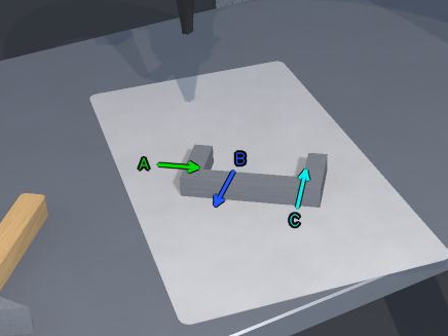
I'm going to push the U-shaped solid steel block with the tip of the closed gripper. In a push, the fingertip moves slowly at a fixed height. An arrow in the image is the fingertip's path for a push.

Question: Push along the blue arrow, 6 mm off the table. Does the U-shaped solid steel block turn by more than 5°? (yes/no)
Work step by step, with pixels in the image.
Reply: The push goes from (233, 171) to (215, 204).
In the image, it goes mostly down.
The center of mass is at (253, 180).
The push's line passes left of the center of mass.
Pushing down, left of the center of mass, turns it counterclockwise.
Answer: yes
